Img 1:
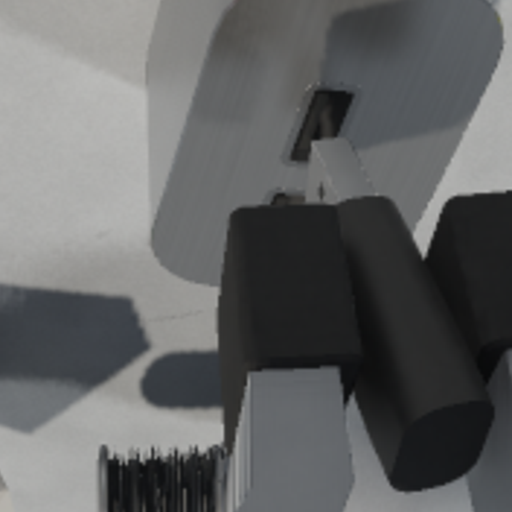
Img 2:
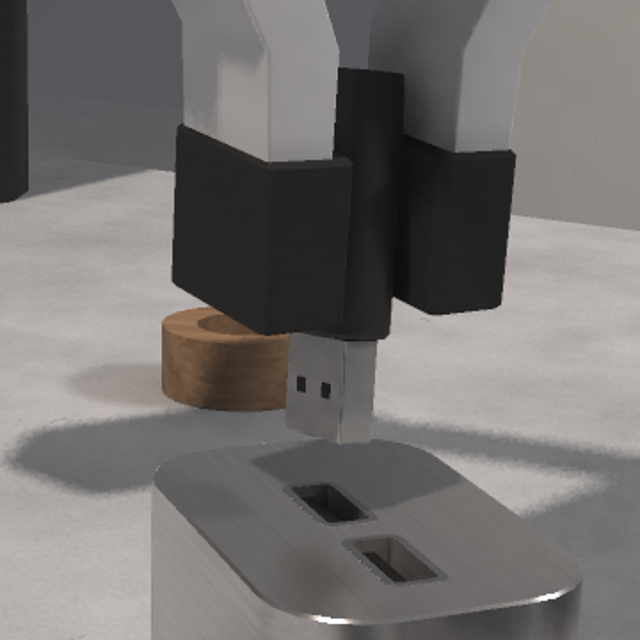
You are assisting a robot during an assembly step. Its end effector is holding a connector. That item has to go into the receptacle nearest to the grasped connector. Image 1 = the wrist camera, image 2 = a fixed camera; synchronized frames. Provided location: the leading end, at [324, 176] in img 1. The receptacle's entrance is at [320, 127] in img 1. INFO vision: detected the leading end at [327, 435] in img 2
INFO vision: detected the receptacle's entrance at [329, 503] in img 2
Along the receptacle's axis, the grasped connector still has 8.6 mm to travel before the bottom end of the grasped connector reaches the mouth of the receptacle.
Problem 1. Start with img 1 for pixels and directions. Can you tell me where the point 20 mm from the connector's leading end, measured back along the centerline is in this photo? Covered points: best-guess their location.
[374, 291]
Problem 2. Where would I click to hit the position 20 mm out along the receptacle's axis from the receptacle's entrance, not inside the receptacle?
[346, 246]
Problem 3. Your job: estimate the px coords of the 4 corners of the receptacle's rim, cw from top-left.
[315, 87], [355, 92], [325, 163], [287, 160]
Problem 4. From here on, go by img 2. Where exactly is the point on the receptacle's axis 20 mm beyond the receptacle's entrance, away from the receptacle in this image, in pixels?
[335, 339]
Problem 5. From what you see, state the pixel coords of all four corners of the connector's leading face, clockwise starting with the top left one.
[283, 428], [316, 427], [371, 443], [338, 444]
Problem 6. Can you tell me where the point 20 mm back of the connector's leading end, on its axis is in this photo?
[337, 263]
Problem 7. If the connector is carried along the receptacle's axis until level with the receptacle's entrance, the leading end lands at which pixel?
[324, 505]
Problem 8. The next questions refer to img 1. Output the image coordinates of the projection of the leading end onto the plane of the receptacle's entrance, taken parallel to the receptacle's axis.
[314, 128]
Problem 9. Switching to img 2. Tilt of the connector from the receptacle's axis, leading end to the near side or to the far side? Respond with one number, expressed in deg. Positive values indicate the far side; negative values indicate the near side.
-9
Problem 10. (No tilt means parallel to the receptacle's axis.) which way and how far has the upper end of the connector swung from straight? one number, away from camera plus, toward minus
+9°
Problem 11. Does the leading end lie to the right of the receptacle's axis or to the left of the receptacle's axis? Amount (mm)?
0.5 mm left
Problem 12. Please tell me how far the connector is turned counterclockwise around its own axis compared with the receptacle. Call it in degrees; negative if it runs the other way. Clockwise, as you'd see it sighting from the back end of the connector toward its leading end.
+10
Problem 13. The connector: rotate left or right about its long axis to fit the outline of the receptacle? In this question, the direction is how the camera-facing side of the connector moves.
Left
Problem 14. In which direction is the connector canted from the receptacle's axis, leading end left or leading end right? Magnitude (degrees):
1° left
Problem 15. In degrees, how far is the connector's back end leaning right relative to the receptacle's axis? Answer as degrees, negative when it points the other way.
+1
